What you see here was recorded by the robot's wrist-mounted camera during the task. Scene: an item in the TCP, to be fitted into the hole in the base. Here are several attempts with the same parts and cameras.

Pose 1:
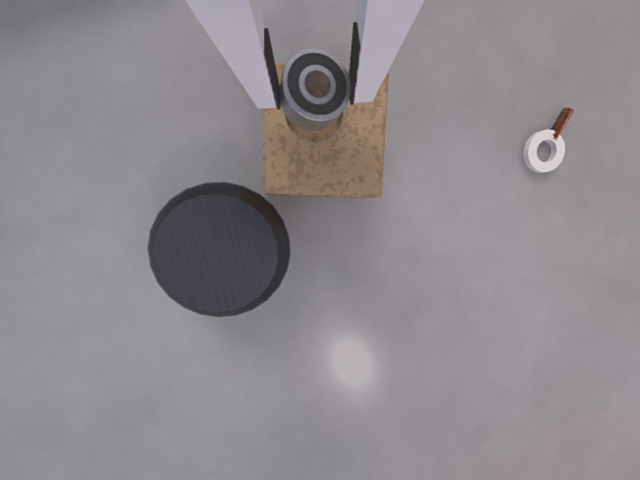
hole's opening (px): [313, 111]

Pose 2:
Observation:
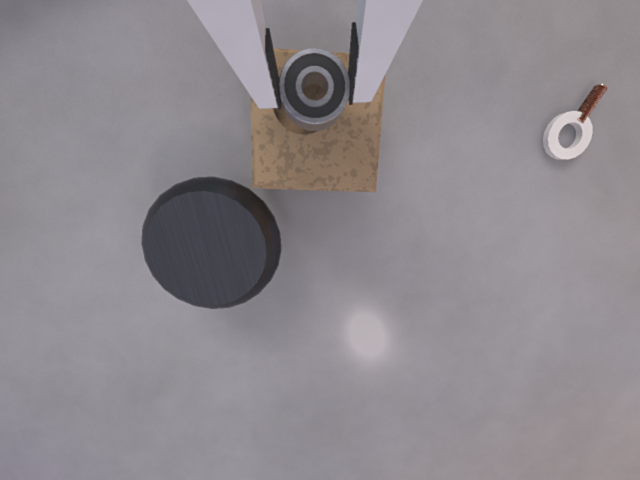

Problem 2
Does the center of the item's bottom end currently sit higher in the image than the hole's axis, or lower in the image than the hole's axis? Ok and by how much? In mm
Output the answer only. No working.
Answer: 0.3 mm lower
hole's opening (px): [303, 101]

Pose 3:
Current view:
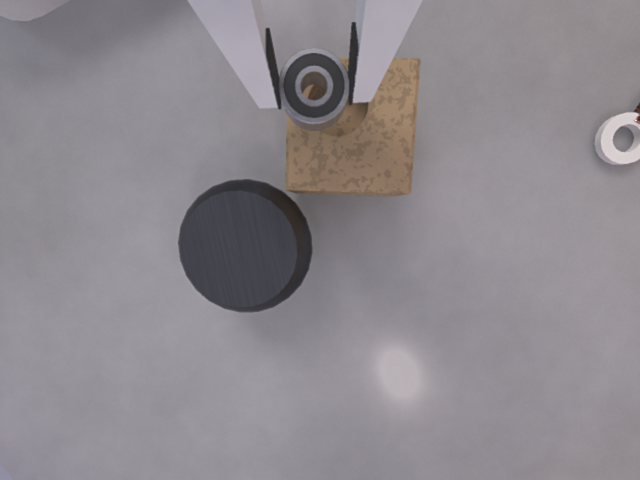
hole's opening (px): [337, 104]
